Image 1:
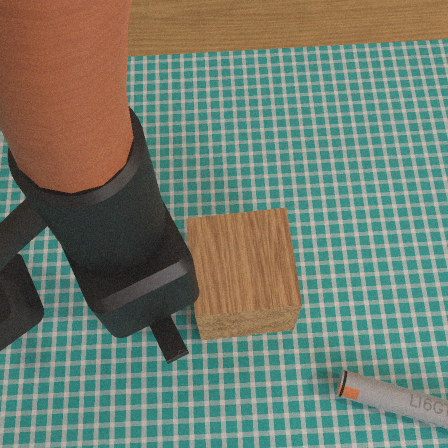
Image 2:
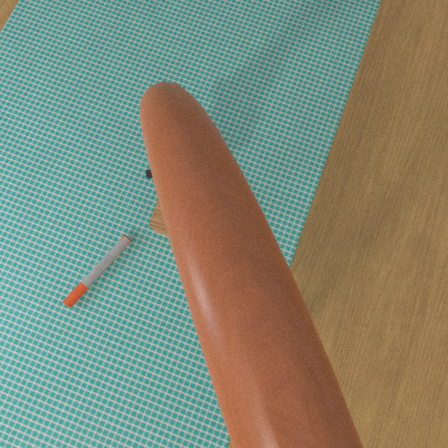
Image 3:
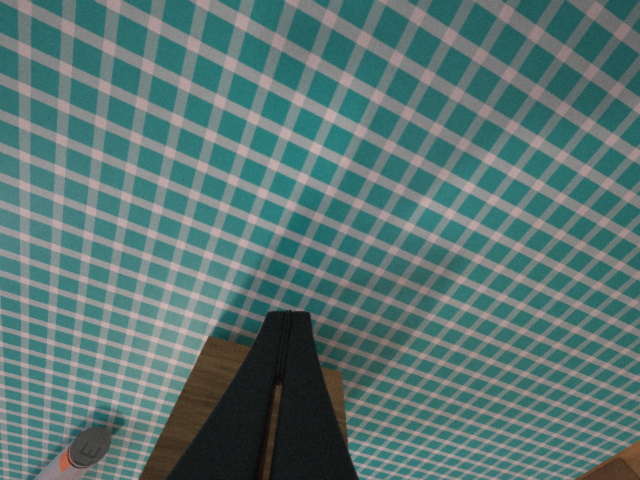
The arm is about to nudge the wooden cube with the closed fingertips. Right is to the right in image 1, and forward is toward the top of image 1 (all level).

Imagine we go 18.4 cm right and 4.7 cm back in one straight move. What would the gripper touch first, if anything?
The wooden cube
